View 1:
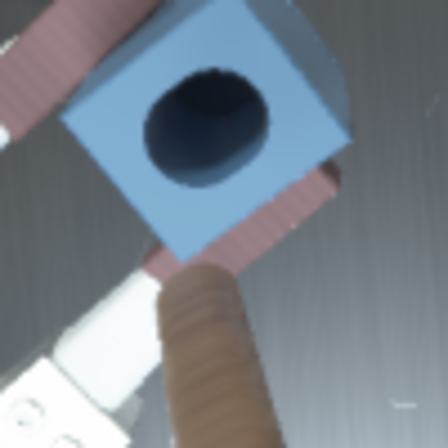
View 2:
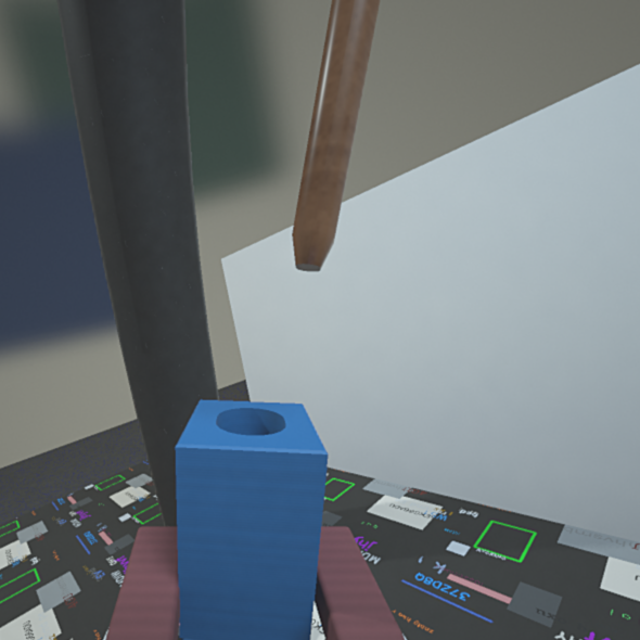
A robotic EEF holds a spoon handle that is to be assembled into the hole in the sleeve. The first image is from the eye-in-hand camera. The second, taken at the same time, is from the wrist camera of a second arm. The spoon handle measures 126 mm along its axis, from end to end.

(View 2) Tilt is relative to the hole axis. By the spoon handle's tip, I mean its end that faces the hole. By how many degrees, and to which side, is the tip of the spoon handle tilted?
7° to the left
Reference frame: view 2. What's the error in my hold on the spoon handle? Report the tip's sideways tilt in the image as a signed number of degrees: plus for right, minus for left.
-7°
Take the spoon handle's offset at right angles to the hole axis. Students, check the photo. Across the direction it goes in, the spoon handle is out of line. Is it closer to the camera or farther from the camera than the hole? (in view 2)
Closer
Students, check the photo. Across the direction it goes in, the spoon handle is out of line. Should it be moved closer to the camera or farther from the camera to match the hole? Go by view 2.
Farther
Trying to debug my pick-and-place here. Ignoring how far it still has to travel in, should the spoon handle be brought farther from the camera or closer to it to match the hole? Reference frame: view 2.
Farther
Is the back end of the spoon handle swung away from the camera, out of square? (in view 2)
Yes
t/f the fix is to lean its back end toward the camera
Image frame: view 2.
true
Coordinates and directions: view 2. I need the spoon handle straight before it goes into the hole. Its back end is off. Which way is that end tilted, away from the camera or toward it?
Away from the camera.
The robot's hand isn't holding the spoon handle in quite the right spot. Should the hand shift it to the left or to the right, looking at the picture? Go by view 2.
It should shift it to the left.
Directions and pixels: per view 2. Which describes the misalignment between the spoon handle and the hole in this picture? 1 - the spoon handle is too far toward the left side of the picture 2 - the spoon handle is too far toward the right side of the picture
2
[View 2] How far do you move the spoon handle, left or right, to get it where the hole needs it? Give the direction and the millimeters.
7.8 mm left
